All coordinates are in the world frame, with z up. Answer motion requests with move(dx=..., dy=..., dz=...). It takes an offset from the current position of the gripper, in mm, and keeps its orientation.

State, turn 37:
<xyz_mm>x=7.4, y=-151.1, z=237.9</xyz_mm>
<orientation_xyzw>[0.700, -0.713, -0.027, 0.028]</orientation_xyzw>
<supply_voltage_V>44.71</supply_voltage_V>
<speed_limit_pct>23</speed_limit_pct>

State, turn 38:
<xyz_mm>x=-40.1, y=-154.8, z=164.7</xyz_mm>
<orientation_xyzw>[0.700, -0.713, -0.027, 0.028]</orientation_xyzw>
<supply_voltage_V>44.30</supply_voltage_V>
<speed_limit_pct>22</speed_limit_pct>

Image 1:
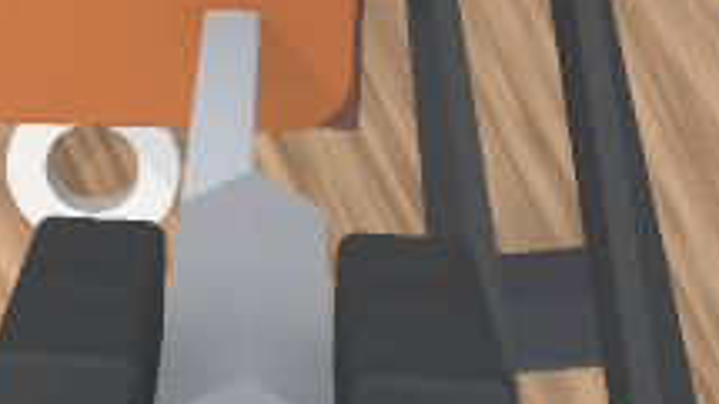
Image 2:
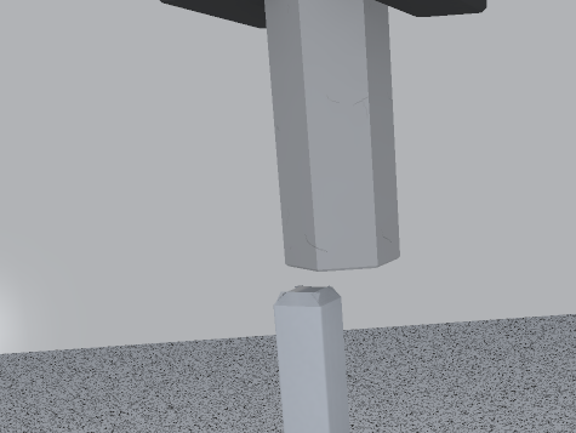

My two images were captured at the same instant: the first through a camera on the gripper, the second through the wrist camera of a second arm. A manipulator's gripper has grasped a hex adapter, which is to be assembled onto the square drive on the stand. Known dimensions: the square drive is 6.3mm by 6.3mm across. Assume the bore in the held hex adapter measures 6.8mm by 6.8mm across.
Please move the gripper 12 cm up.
move(dx=0.0, dy=0.0, dz=120.0)
